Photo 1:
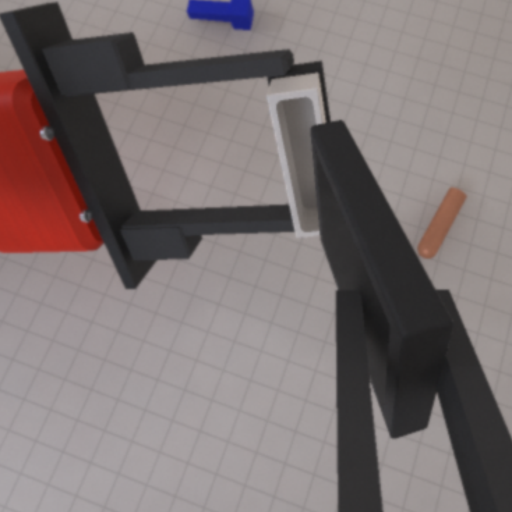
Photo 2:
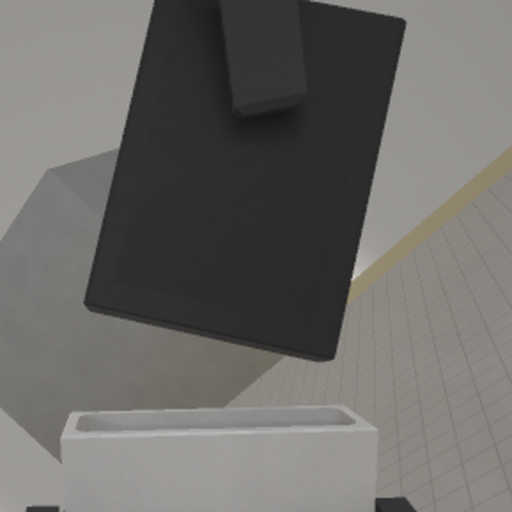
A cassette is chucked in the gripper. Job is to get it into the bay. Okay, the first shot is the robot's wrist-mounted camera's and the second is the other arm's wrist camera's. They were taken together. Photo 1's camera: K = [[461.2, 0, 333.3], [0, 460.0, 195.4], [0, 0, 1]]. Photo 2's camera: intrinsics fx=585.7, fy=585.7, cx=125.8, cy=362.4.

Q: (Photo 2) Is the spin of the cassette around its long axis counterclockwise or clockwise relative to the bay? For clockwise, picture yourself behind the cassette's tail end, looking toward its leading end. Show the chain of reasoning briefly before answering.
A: Across its leading end, its midline runs from (84, 307) to (328, 362)
Matched to the bay, that would run from (84, 306) to (326, 362)
So it's rolled about 3° clockwise
=> Clockwise

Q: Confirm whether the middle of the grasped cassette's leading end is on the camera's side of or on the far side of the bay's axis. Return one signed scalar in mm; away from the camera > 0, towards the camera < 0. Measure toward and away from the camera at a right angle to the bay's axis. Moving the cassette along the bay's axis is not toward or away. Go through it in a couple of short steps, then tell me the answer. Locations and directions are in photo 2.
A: Photo 2: leading end at (205, 334), bay at (212, 419)
Photo 1: leading end at (330, 186), bay at (306, 170)
Let g be the gap along the axis, d the offset away from photo 2's camera, and s the offset to the right in photo 2
s ≈ -1.2 mm
In photo 2 it looks 15.3 mm out along the axis: 0.96 g + 0.28 d = 15.3
In photo 1 it looks 7.5 mm across the axis (right is positive): 1.0 d + 0.1 s = 7.5
Solving: g = 13.7 mm, d = 7.6 mm
=> 7.6

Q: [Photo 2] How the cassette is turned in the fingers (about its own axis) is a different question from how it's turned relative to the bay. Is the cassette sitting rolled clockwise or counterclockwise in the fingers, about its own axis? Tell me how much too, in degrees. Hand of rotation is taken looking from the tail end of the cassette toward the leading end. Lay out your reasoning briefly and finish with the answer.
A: Across its leading end, its midline runs from (84, 307) to (328, 362)
Square in the fingers, that would run from (85, 308) to (329, 361)
So it's rolled about 2° counterclockwise
=> 2° counterclockwise

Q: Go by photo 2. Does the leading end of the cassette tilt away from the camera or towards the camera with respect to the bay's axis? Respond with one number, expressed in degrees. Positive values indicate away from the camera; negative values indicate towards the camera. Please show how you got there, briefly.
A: If it were straight, the cassette would be seen about 82° from end-on
It's seen about 97° from end-on
Its tail end leans 97 - 82 = 15° away from the camera, so its leading end points towards the camera
=> -15

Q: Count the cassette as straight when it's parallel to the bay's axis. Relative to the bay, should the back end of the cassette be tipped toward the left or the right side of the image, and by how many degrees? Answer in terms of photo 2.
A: Toward the left side, 13 degrees

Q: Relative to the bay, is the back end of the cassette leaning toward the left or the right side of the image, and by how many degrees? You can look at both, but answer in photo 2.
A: Toward the right side, 13 degrees
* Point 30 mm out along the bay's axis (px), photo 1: (302, 220)
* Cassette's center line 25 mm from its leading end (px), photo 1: (357, 250)
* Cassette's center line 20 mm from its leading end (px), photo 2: (229, 228)
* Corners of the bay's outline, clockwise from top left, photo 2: (80, 414), (337, 407), (360, 424), (74, 432)
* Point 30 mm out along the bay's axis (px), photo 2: (211, 242)
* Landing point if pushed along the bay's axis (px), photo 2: (205, 407)
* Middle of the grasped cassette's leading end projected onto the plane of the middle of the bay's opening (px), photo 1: (330, 166)

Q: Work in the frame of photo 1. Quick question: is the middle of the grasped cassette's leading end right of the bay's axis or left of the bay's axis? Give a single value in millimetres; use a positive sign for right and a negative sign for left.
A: 7.6

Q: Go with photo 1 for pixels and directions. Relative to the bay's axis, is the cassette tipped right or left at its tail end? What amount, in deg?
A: 15° right

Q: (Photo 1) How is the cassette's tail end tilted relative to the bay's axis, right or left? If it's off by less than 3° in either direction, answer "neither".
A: Right

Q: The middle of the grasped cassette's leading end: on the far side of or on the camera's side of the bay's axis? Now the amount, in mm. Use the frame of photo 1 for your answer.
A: 1.5 mm to the camera's side
